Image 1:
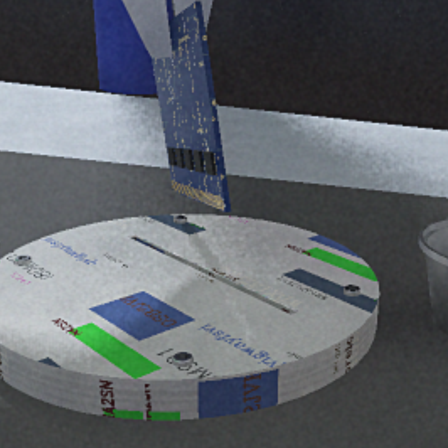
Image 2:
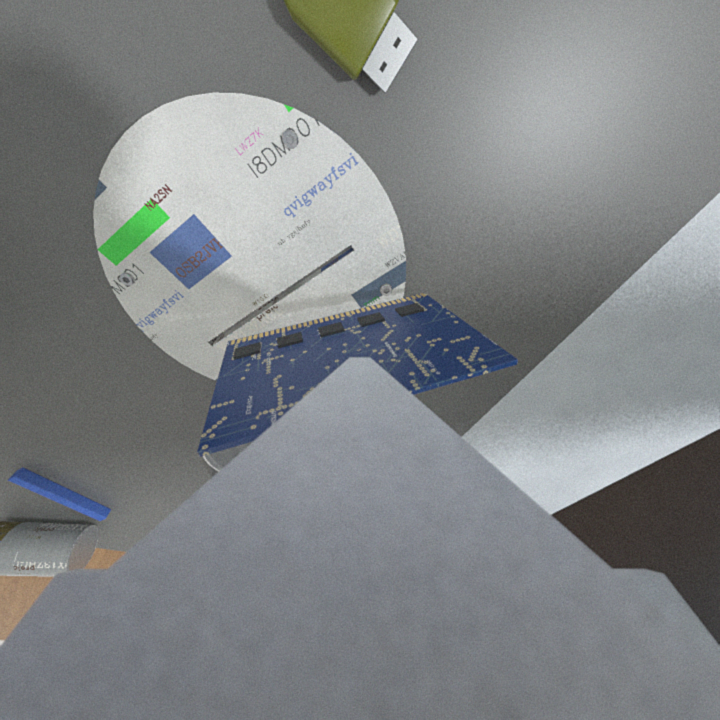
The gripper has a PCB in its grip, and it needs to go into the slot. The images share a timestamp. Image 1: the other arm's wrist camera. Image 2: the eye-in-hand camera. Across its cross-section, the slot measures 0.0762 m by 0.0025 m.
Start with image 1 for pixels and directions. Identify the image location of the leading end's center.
[197, 199]

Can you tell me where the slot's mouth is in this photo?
[204, 270]

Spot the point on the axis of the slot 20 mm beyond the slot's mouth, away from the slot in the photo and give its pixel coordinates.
[203, 206]

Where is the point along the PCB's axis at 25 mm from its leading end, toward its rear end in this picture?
[185, 120]

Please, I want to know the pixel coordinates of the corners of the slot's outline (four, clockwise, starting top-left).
[130, 237], [137, 236], [295, 310], [288, 313]

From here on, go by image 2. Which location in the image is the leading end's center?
[330, 317]

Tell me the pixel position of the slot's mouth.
[274, 300]

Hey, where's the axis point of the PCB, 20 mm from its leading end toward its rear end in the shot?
[340, 340]

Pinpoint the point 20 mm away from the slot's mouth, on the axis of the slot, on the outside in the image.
[265, 325]

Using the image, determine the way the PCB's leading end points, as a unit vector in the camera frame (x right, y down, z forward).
[-0.24, -0.48, 0.84]

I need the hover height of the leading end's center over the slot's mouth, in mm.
14.7

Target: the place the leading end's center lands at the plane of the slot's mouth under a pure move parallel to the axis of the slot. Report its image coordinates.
[331, 300]

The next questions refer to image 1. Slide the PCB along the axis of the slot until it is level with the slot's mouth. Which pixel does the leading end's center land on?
[198, 243]

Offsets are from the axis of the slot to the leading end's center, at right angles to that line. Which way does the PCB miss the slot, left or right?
left

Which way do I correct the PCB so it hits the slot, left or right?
right

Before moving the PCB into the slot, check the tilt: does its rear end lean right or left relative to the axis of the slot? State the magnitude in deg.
8° left

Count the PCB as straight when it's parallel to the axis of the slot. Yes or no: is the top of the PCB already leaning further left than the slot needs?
yes

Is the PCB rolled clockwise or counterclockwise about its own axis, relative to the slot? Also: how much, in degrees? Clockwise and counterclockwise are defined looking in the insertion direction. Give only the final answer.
24° clockwise

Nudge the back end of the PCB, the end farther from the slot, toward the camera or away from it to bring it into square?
Toward the camera

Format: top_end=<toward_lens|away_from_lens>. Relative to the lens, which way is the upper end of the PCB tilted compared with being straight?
top_end=away_from_lens

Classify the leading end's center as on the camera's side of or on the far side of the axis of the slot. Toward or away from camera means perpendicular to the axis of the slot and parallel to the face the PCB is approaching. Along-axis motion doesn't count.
far side

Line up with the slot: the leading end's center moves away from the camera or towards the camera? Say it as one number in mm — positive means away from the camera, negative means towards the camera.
-22.9

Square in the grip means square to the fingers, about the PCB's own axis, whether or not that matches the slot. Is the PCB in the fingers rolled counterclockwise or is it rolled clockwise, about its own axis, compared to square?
counterclockwise

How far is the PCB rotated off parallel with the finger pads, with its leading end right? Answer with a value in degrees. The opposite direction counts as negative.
1
